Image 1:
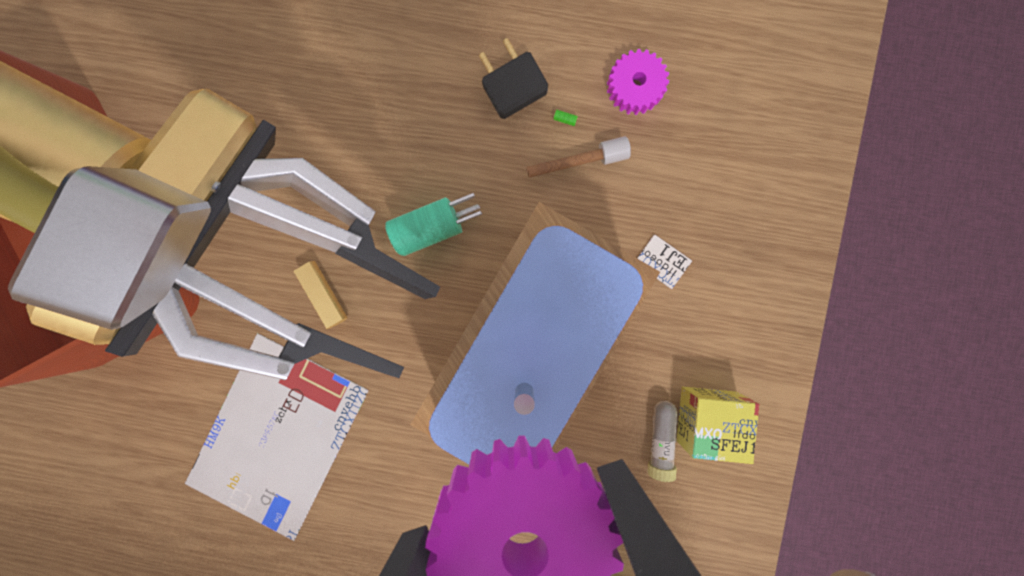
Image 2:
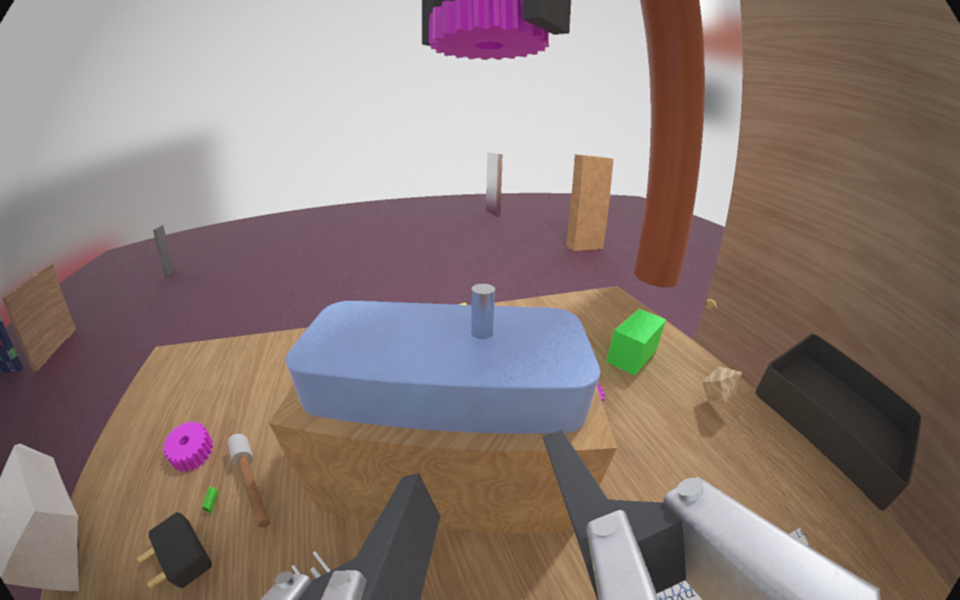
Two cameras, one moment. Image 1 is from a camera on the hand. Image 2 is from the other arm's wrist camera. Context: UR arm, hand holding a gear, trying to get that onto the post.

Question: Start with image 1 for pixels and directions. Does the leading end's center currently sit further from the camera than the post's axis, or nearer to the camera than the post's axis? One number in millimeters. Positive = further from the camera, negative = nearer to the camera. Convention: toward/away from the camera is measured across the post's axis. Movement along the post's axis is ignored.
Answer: 0.1
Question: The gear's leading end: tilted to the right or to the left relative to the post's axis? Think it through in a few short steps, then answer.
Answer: Leading end at (522, 522)
10 mm back along its center line: (524, 550)
If it were straight, that would be at (522, 550)
The difference has a component of 2.7 px to the right
At about 4.93 px/mm, that's 2.7 / 4.93 = 0.5 mm
Its rear end leans asin(0.5 / 10) = 3° that way, so its leading end points to the left
Answer: left
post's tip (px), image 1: (524, 404)
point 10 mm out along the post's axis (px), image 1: (524, 411)
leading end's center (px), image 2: (489, 45)
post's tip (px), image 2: (483, 288)
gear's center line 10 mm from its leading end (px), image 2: (489, 20)
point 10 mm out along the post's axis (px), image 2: (484, 264)
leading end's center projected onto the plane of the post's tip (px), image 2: (483, 288)
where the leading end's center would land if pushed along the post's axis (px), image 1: (524, 404)
